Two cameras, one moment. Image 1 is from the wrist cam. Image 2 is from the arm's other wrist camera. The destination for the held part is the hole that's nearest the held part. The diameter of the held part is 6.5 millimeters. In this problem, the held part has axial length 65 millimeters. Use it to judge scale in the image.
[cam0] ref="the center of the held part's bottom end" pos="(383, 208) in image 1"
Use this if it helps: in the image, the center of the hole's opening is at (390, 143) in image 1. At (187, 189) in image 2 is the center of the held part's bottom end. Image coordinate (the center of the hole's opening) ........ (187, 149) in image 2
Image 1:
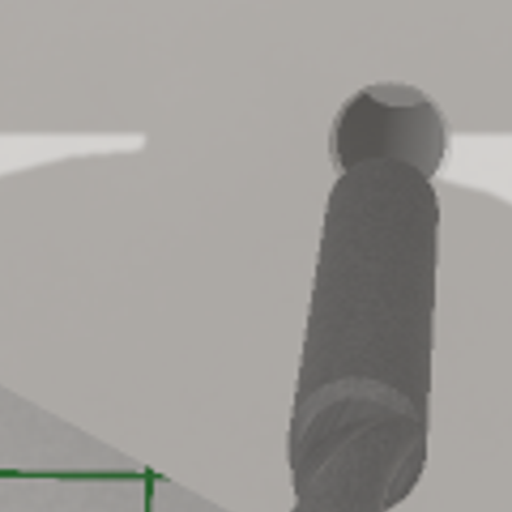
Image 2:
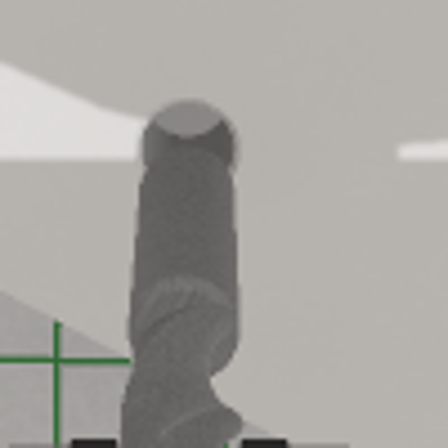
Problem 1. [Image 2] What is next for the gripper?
It's lined up and straight, so push it straight in.
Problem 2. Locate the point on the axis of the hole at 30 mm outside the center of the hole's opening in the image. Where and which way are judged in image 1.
(363, 358)
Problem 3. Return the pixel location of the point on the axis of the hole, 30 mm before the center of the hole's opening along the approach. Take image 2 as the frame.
(188, 281)
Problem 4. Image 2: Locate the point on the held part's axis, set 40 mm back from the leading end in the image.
(182, 400)
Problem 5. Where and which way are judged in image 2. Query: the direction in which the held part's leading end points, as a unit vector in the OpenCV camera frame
[0.01, -0.15, 0.99]
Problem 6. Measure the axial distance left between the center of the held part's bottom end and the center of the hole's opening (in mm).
10.4 mm
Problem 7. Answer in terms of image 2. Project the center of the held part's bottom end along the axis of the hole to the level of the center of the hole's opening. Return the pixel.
(186, 149)
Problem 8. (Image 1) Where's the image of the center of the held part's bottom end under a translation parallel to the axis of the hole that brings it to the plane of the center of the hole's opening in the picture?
(391, 144)
